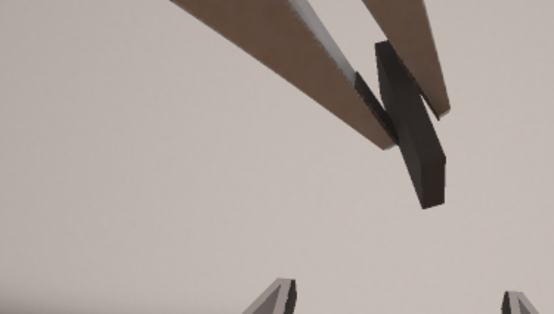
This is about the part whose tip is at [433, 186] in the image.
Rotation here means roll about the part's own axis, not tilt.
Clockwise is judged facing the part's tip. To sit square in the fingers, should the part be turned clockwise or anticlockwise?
anticlockwise
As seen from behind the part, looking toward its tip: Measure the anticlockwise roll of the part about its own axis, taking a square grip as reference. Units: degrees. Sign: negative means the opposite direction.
25
